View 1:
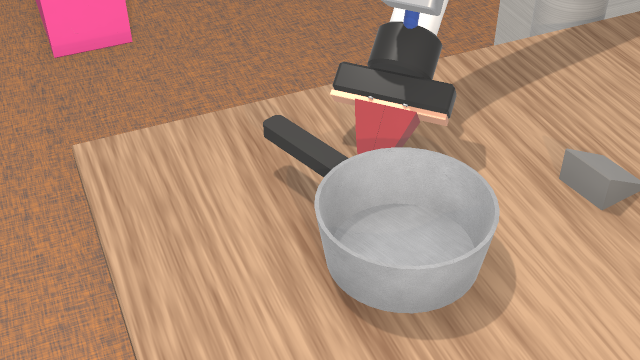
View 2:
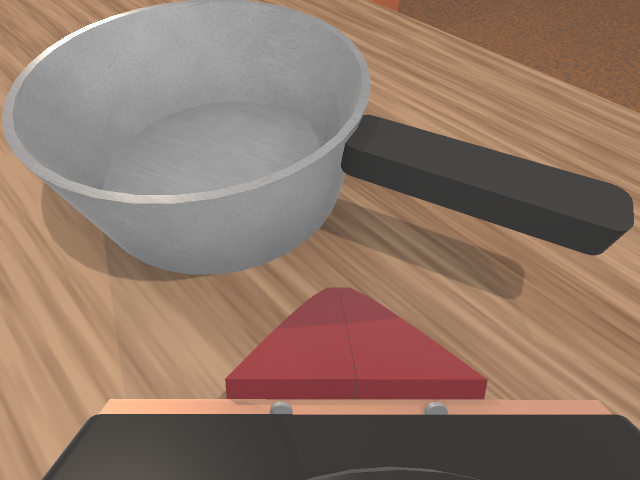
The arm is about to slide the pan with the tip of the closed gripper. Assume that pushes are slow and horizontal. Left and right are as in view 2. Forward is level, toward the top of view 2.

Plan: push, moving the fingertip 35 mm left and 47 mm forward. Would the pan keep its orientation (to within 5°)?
Yes
